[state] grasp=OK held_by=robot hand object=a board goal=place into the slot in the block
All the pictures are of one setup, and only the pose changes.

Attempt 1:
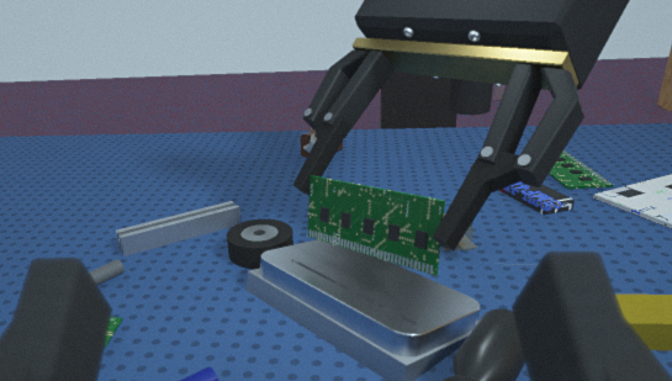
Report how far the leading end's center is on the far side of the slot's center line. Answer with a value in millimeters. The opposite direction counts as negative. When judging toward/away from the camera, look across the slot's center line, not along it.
8.6
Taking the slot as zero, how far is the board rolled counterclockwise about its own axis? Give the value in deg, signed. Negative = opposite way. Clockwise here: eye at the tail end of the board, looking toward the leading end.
0
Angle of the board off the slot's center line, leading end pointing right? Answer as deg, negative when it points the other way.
4
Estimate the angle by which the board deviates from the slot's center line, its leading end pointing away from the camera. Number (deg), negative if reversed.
-5
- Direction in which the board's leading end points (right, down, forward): [-0.03, 0.97, 0.24]

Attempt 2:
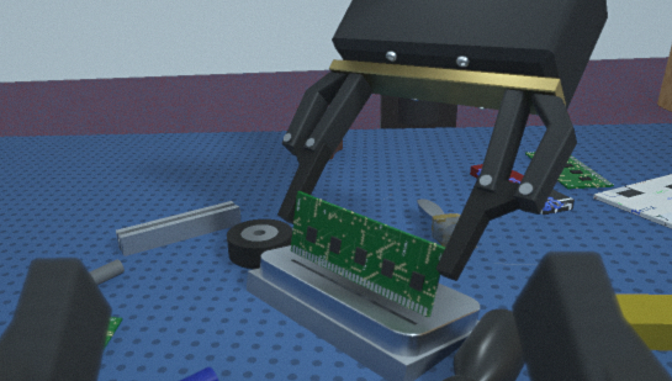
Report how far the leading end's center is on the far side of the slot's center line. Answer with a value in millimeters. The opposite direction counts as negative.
-1.2
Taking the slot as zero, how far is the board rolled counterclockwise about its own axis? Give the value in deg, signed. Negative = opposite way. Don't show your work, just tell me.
7
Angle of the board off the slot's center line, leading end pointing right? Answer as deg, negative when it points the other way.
-2
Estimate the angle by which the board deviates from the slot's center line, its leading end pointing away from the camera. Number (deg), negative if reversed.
3
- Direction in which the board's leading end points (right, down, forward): [-0.09, 0.92, 0.39]

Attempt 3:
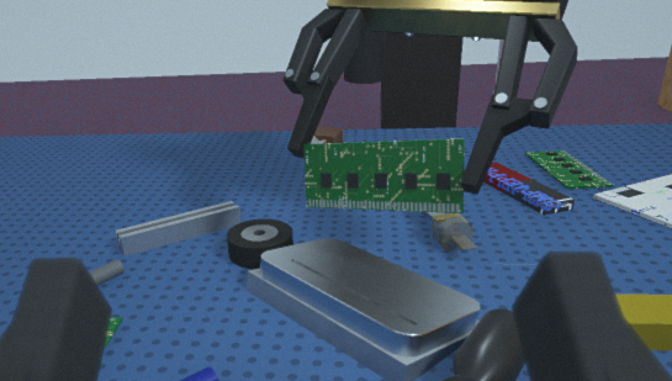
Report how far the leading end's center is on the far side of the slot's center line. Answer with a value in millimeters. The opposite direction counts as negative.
17.5
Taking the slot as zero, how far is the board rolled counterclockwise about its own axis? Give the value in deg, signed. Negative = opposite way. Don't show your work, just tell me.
17
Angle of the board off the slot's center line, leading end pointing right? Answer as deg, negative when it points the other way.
9
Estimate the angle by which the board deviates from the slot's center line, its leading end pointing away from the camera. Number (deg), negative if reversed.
-7
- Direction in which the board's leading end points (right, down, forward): [0.06, 0.98, 0.19]

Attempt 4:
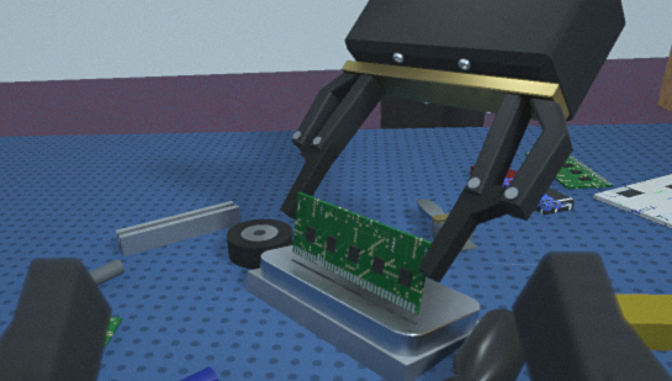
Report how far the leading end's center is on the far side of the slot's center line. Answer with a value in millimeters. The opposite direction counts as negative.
0.1
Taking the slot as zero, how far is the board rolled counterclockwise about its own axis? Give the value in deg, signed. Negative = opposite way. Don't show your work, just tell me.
0
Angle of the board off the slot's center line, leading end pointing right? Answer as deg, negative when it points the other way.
0
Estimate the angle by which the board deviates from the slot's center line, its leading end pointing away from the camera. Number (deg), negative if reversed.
0
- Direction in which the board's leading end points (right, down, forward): [-0.08, 0.94, 0.33]

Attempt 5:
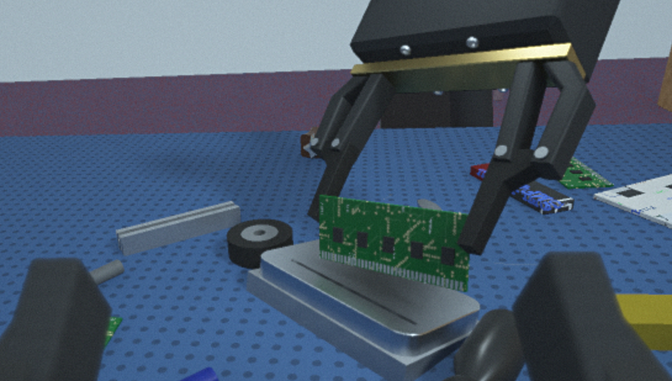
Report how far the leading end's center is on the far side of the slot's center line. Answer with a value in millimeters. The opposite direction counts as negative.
-0.5
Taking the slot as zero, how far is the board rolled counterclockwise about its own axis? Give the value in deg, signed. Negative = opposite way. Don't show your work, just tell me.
4
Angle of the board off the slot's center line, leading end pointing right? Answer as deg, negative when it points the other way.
7
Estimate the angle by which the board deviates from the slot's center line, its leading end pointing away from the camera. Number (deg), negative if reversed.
-5
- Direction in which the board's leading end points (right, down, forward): [0.02, 0.97, 0.22]

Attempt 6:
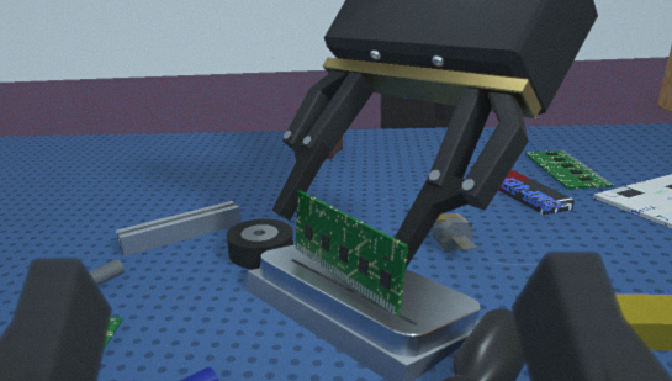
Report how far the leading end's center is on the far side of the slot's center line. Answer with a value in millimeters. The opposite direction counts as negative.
2.1
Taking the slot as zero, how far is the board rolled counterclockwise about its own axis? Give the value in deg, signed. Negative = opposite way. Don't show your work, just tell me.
-9
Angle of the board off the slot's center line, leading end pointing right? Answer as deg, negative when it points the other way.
3
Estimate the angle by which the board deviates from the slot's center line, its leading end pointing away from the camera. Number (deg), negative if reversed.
3
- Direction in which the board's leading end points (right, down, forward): [-0.02, 0.93, 0.38]

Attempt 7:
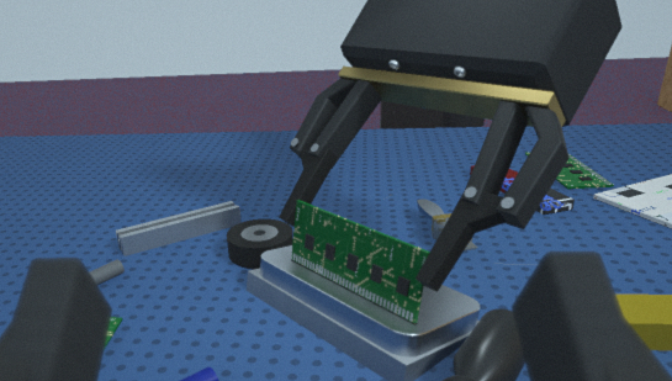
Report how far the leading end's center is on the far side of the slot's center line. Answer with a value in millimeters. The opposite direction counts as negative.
0.0
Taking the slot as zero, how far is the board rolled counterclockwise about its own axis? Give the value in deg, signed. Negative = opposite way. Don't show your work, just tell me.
0
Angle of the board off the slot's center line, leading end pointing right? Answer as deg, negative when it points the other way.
0
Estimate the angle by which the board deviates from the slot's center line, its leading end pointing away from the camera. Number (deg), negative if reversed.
0
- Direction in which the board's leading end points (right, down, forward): [-0.08, 0.94, 0.33]
